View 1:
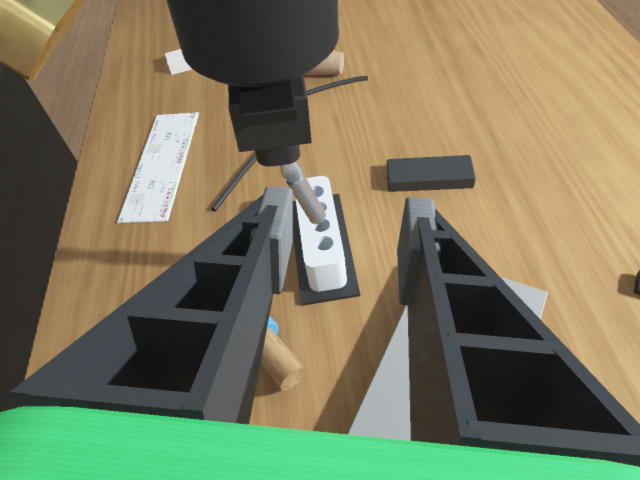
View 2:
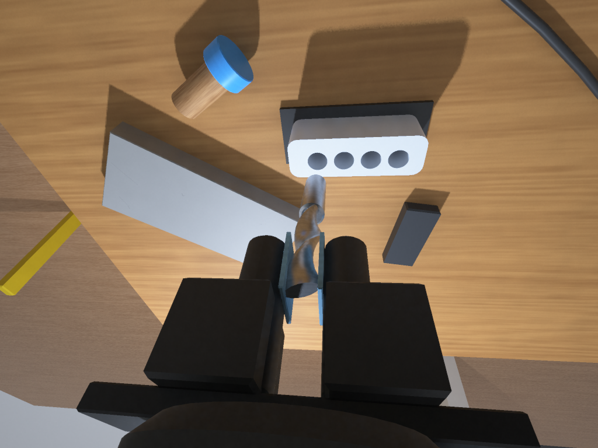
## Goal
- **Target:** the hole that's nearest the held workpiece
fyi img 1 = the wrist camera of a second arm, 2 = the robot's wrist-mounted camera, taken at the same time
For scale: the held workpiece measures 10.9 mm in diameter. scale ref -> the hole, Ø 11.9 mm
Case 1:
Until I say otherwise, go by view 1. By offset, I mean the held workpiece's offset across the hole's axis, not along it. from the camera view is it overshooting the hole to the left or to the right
to the left
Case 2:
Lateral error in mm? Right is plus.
-1 mm
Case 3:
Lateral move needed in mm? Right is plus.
1 mm
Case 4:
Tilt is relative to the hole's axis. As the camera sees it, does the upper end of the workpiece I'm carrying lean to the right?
No
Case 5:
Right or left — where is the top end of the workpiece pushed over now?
It is pushed over to the left.
